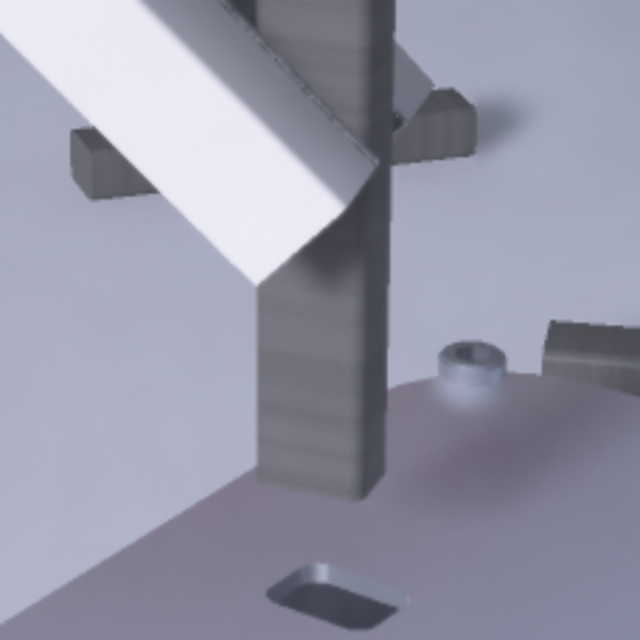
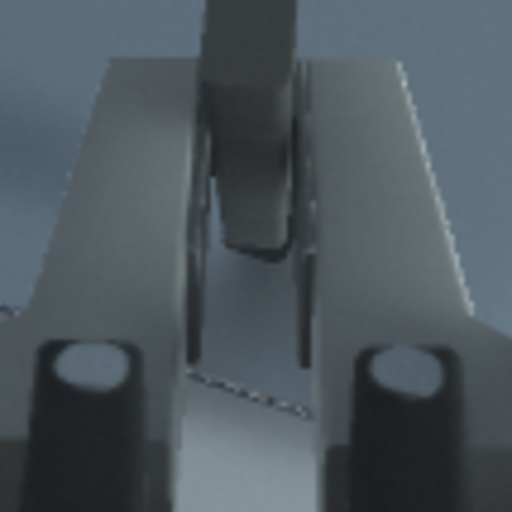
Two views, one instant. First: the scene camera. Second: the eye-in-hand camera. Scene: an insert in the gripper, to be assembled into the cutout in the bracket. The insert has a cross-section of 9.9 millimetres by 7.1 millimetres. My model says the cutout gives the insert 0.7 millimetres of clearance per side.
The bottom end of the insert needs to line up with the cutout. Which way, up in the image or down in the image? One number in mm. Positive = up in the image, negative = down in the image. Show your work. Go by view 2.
Tip at (257, 204), cutout at (265, 212)
Gap along the axis ≈ 11.1 mm
Pushed straight in, it lands at (259, 228)
Its miss has a component of 15.5 px down in the image
Scale that way ≈ 8.13 px/mm
Offset = 15.5 / 8.13 = 1.9 mm
=> 1.9
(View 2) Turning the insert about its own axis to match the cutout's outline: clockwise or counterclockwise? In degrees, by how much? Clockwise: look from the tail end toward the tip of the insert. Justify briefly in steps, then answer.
Across its tip, its midline runs from (226, 201) to (289, 207)
Matched to the cutout, that would run from (227, 194) to (287, 214)
So it's rolled about 14° counterclockwise
=> 14 deg clockwise
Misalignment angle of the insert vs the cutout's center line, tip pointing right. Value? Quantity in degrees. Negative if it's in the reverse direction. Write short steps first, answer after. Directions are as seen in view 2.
Tip at (257, 204)
50 mm back along its center line: (249, 44)
If it were straight, that would be at (244, 43)
The difference has a component of 5.0 px right
At about 12.49 px/mm, that's 5.0 / 12.49 = 0.4 mm
Its tail end leans asin(0.4 / 50) = 0° that way
=> 0
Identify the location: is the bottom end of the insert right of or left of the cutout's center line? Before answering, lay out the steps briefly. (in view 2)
Tip at (257, 204), cutout at (265, 212)
Gap along the axis ≈ 11.1 mm
Pushed straight in, it lands at (259, 228)
Its miss has a component of 6.6 px left
Scale that way ≈ 8.37 px/mm
Offset = 6.6 / 8.37 = 0.8 mm
=> Left
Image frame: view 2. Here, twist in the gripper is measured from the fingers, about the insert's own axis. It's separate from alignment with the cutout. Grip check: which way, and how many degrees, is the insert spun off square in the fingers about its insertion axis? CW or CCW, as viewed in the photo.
CW 4°
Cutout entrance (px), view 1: (337, 596)
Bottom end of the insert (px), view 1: (320, 476)
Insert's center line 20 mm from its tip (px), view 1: (323, 262)
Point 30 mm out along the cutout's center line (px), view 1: (344, 280)
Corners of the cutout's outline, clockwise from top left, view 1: (256, 596), (312, 559), (418, 596), (363, 635)
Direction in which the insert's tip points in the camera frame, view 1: [-0.03, 0.89, 0.46]
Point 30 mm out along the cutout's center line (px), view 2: (261, 137)
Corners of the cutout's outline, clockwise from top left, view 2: (247, 158), (314, 180), (284, 267), (216, 245)
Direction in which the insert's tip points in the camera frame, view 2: [0.03, 0.30, 0.95]
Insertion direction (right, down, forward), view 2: [0.04, 0.31, 0.95]
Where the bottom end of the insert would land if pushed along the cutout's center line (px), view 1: (319, 589)
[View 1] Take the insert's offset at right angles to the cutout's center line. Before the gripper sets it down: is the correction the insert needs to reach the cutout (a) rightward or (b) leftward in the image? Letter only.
a
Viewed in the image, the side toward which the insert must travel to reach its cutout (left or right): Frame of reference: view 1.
Right
